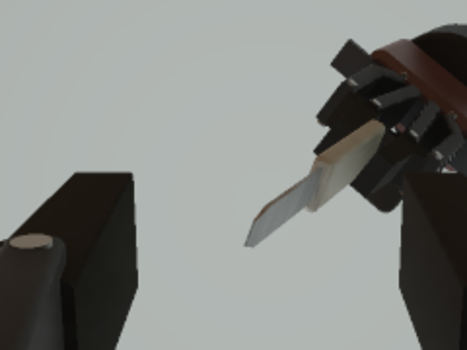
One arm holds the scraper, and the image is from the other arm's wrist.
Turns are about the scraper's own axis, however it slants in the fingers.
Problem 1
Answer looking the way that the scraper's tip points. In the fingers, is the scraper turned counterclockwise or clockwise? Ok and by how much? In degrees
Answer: 15° clockwise
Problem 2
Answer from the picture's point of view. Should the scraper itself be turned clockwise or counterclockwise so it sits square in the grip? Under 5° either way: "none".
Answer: clockwise
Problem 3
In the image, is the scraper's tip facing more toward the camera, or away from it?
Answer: toward
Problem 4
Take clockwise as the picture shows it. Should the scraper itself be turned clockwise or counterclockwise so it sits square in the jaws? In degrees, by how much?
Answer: 15° clockwise
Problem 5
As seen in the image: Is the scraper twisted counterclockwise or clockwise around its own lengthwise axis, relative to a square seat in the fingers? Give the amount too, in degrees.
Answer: 15° counterclockwise
